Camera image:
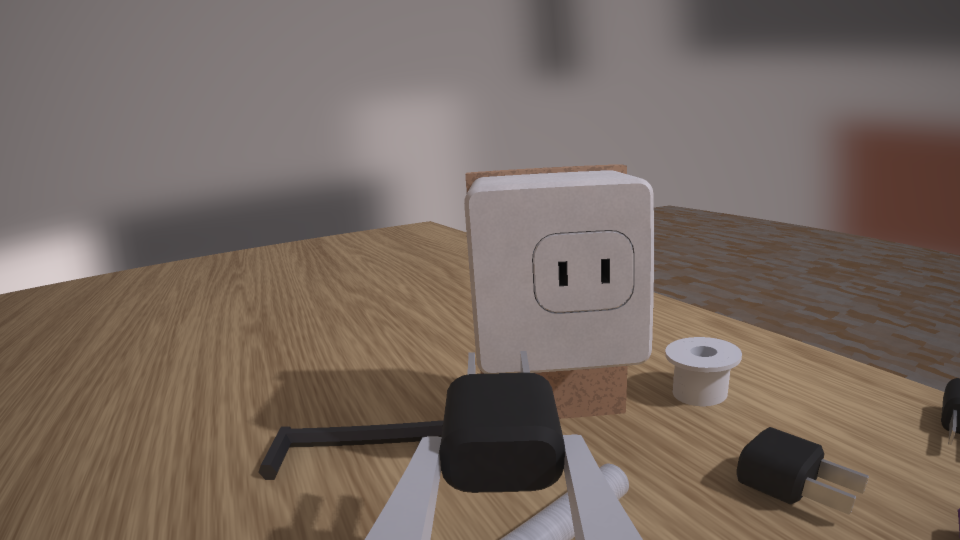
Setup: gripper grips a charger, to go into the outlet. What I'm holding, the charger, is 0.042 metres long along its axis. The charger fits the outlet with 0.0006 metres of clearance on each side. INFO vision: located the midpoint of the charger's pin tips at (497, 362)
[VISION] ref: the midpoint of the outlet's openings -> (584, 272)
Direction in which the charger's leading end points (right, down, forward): [0.01, -0.30, 0.95]
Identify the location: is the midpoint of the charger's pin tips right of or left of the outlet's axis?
Left
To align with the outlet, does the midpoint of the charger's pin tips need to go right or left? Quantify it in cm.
Right, 2.88 cm
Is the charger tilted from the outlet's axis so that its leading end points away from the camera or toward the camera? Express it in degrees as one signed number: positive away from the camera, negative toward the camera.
-4
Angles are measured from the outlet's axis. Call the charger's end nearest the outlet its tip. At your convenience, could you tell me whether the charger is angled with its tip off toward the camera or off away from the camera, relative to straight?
Toward
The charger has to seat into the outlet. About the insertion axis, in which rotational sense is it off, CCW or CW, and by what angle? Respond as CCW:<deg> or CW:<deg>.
CW:3
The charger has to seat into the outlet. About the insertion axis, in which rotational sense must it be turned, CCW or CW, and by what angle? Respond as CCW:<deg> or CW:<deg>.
CCW:3
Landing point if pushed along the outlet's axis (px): (497, 323)
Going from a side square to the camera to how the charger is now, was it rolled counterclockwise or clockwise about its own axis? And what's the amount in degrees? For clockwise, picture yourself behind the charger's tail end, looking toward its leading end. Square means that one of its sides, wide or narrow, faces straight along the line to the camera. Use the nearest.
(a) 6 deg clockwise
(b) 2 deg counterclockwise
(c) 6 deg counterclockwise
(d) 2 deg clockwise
d
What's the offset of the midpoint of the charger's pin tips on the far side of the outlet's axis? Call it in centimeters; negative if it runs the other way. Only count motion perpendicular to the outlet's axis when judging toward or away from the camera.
0.84
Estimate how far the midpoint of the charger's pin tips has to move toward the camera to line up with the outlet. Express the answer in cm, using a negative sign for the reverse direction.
0.84
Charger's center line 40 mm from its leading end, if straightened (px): (497, 450)
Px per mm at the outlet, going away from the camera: 3.3
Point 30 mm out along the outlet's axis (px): (603, 303)
